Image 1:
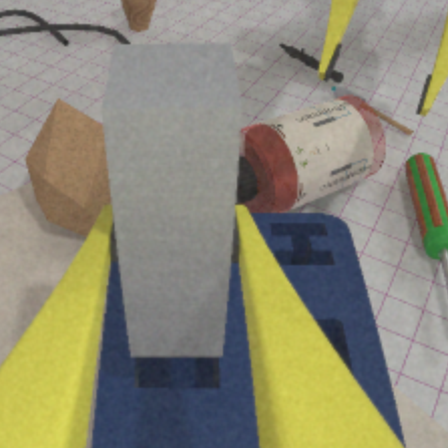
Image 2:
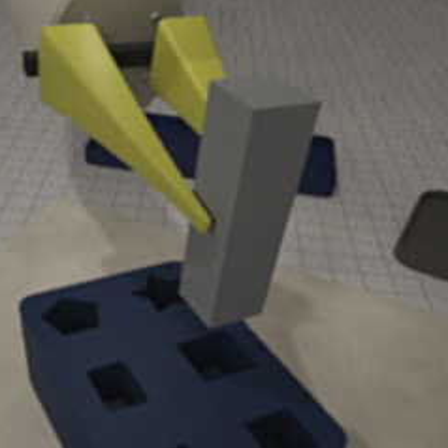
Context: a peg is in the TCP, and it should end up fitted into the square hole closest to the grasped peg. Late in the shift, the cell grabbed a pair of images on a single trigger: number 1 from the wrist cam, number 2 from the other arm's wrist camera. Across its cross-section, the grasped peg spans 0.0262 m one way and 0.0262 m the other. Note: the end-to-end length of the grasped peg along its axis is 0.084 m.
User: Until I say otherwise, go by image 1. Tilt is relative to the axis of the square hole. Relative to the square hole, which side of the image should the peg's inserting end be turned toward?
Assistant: Left
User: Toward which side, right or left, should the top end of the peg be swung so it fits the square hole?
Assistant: right
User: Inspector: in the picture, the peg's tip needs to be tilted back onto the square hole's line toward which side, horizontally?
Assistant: Left
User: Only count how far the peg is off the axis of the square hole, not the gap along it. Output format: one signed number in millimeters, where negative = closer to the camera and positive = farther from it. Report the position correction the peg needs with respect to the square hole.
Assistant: 4.8
